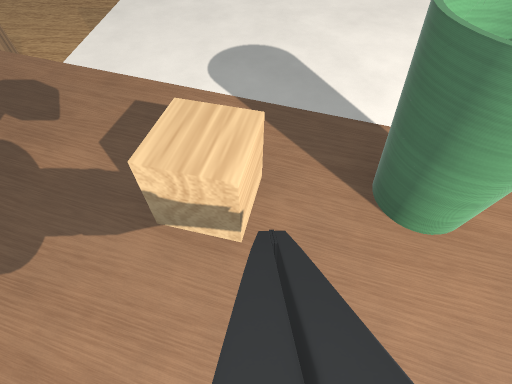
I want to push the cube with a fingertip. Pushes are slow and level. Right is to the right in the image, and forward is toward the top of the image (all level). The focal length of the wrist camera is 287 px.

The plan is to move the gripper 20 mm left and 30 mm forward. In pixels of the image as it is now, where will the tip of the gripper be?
[229, 189]

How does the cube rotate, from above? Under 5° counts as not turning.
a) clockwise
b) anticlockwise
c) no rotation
c

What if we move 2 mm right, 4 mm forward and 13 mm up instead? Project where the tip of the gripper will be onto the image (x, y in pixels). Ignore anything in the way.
[277, 219]
